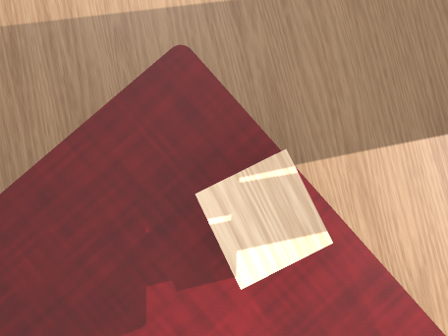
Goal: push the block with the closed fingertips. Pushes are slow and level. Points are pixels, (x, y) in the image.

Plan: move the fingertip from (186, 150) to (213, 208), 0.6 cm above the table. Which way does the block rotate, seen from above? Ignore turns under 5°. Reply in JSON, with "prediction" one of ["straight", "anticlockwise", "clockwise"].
{"prediction": "anticlockwise"}
